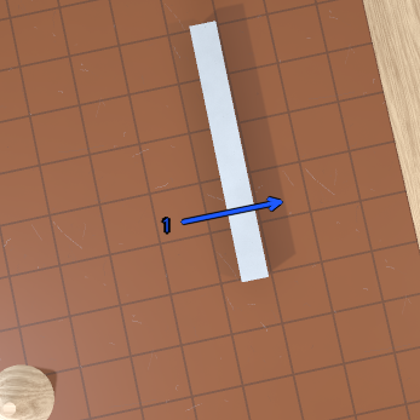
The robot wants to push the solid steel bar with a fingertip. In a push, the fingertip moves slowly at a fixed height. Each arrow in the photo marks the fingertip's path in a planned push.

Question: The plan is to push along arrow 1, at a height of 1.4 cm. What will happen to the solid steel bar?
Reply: It slides, and turns counterclockwise by about 30° (seen from above).
